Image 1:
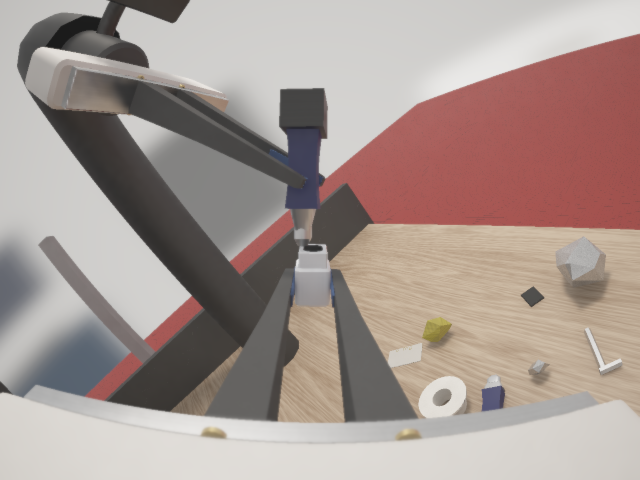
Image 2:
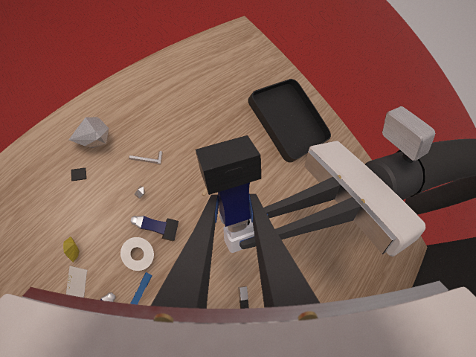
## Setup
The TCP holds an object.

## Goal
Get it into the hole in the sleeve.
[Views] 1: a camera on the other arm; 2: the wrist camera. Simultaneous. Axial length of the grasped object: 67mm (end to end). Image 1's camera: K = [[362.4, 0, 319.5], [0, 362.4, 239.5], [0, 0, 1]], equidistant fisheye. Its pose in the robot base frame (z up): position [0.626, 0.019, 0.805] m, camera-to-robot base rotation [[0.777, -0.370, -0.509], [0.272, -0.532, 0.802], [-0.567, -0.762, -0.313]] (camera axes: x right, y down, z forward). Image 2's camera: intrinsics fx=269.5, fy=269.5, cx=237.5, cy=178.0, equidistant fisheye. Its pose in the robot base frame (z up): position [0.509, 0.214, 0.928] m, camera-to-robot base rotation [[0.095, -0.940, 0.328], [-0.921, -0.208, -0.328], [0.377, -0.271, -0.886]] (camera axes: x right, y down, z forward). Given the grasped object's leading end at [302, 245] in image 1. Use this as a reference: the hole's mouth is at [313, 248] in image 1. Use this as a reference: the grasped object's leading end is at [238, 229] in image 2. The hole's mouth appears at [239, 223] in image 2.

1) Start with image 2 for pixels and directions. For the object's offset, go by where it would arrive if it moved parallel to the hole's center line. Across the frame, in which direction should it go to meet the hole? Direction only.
right
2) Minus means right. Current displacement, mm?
1 mm
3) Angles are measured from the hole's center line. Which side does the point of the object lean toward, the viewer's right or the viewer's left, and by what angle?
The viewer's right, 5°
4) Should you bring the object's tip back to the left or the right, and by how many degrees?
The left, 5°
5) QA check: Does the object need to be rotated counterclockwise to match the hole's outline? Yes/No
Yes
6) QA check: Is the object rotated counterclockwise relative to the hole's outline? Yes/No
No
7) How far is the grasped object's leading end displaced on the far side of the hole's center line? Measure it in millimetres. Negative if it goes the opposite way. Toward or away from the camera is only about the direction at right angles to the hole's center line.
-6
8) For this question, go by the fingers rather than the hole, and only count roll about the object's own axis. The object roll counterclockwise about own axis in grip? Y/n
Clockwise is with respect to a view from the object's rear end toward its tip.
yes
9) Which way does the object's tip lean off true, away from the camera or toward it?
Away
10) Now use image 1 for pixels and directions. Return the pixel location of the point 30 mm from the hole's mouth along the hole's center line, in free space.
[314, 179]
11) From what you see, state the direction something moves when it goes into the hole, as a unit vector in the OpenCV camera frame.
[-0.02, 0.98, 0.19]
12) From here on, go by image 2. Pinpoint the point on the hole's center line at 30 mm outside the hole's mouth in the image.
[240, 193]
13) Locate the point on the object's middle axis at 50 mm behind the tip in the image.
[230, 176]
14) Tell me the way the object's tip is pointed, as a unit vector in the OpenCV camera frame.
[0.08, 0.71, 0.70]
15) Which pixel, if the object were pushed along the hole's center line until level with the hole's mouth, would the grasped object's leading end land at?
[238, 229]
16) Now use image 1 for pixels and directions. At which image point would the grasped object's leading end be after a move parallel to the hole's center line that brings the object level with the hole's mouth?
[302, 246]
